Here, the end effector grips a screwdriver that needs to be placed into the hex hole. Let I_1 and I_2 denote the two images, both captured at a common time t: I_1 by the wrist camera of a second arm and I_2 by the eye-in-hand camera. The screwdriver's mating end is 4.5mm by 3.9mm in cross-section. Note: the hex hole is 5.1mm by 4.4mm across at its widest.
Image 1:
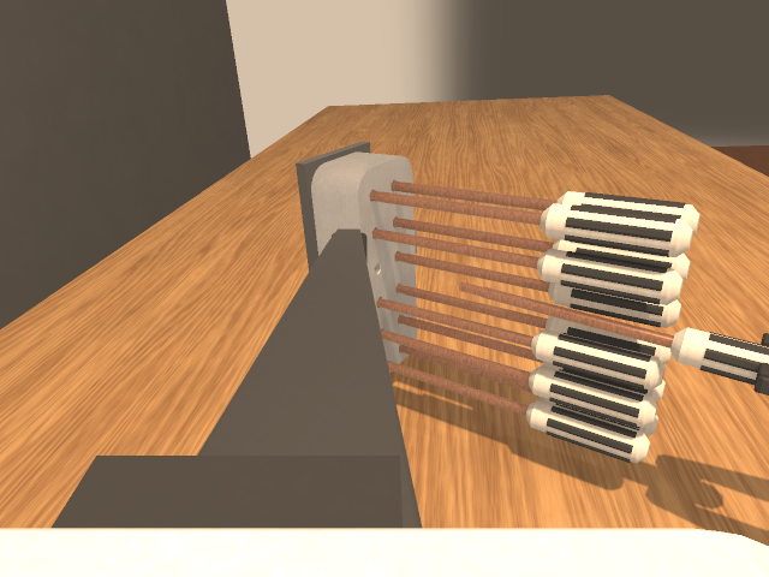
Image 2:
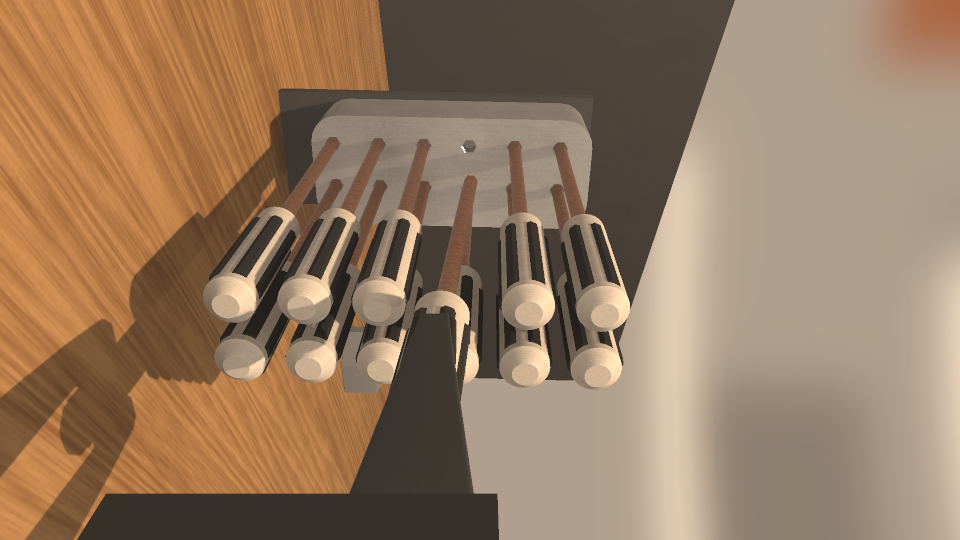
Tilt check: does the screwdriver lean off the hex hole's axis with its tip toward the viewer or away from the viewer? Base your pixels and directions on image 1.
Toward
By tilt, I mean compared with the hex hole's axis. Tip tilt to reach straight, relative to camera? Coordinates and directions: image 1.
2° away from the camera.
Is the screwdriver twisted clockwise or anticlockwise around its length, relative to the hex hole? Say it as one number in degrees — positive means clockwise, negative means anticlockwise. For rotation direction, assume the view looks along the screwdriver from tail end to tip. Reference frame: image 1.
-1
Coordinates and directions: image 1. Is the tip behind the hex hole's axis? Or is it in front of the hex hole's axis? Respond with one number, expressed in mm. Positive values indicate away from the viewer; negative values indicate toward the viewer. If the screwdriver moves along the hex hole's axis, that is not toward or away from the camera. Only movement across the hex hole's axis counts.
-3.0
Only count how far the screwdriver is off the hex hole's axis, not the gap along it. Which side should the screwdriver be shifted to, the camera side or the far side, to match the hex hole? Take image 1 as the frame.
The far side, 3.0 mm.
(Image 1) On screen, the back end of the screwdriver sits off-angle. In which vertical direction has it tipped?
Down
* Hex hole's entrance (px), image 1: (377, 269)
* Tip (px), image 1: (460, 286)
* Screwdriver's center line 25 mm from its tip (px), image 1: (517, 301)
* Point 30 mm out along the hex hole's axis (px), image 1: (434, 281)
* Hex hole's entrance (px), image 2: (469, 146)
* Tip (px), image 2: (470, 180)
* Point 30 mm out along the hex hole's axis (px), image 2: (466, 173)
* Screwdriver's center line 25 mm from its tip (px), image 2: (464, 210)
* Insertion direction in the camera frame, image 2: [0.02, -0.47, 0.88]
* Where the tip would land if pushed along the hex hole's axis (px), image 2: (474, 140)
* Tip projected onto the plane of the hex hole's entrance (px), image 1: (374, 267)
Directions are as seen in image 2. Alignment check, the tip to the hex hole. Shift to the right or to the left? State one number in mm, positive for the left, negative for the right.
+1.7
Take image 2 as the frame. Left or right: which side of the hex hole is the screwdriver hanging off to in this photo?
right
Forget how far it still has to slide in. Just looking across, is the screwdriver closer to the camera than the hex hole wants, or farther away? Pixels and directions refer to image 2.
closer
